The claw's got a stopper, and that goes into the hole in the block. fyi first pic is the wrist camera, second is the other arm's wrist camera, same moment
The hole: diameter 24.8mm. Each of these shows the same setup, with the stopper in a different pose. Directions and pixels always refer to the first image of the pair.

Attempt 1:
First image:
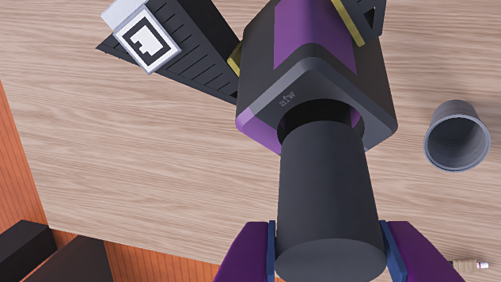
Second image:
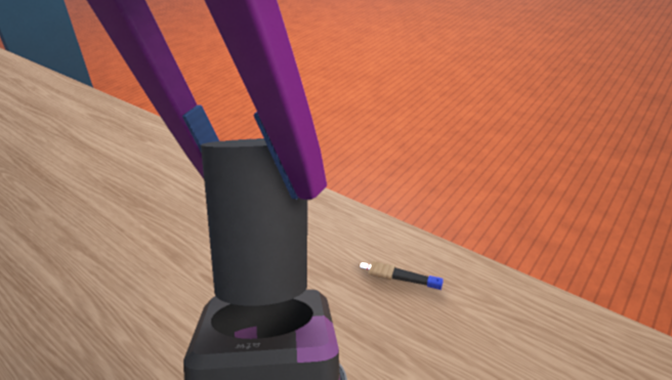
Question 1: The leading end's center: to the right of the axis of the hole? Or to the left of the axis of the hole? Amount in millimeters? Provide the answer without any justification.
0.0 mm
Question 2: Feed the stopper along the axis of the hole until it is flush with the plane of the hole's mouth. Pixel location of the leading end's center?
(320, 132)

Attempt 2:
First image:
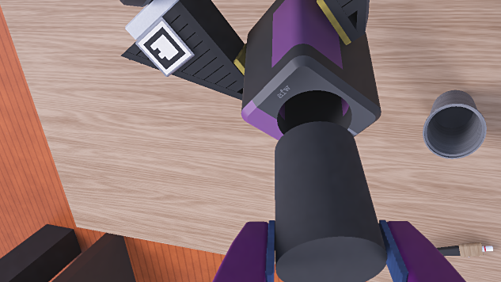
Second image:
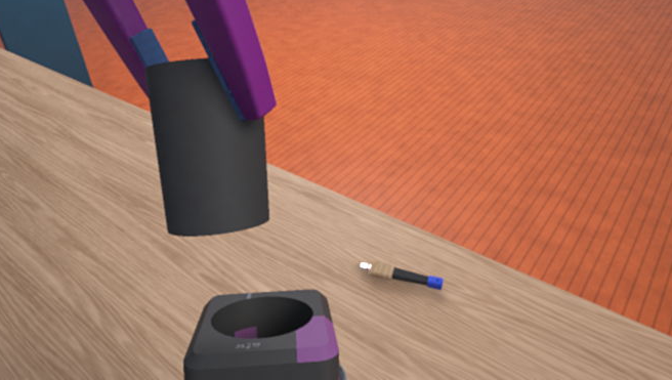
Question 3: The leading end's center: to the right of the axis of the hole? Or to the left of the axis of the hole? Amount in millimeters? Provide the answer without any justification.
Left, 0.3 mm
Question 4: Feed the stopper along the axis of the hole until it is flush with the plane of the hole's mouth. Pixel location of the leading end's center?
(311, 91)
